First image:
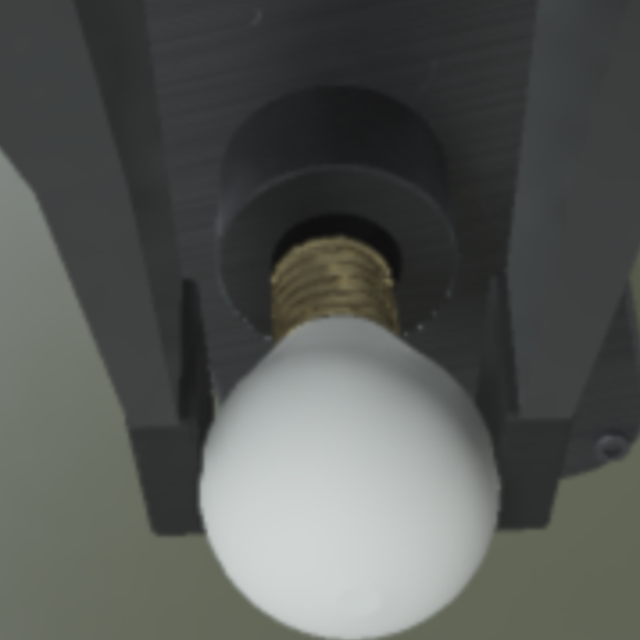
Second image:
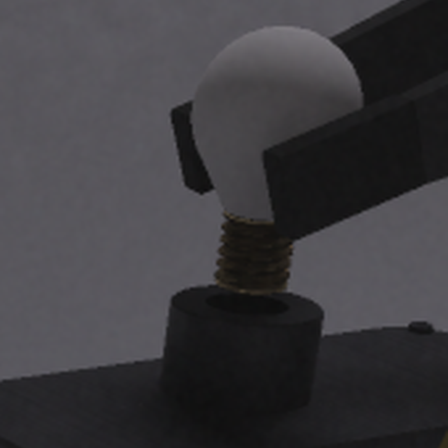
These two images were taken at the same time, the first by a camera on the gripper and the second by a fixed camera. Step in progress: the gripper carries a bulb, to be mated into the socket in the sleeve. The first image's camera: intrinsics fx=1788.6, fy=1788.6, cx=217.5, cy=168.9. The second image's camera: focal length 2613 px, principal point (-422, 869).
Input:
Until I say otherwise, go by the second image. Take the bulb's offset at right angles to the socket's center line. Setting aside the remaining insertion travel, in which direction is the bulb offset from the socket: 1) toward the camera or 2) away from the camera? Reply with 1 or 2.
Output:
2
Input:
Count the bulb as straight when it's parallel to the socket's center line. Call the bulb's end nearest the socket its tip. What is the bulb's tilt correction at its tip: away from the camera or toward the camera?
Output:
The tip needs 2° toward the camera.
